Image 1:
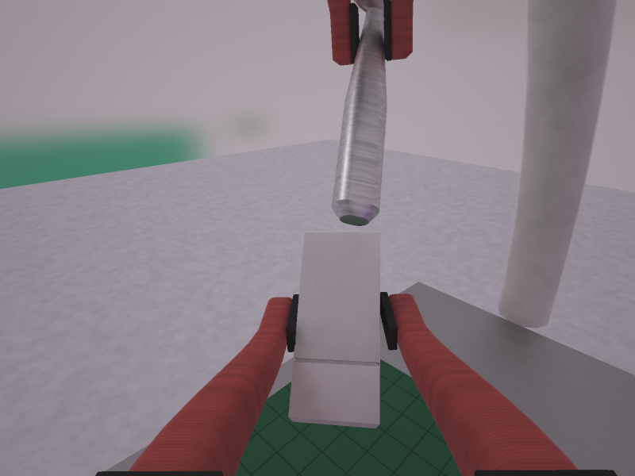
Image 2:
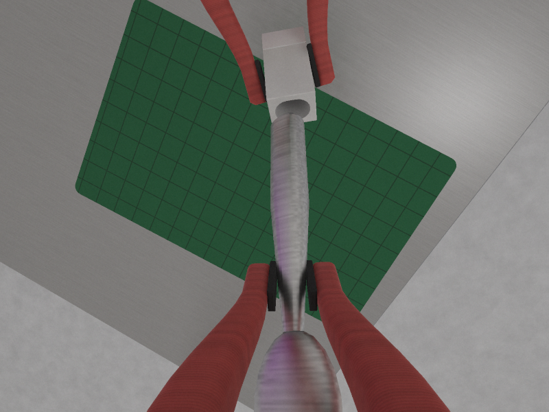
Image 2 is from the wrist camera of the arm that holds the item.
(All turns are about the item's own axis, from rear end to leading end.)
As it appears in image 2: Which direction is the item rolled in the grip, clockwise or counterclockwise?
counterclockwise

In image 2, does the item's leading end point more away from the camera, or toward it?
away

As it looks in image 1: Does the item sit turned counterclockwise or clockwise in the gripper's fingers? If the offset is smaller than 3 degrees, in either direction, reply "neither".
clockwise

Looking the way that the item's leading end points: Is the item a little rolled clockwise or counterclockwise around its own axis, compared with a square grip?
counterclockwise
